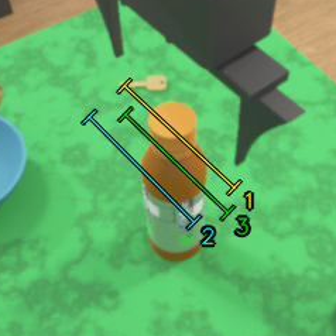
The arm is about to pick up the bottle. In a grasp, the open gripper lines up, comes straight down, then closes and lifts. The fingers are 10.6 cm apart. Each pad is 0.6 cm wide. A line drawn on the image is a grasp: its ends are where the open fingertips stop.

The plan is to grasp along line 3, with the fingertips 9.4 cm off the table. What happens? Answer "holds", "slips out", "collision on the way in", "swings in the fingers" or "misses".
holds
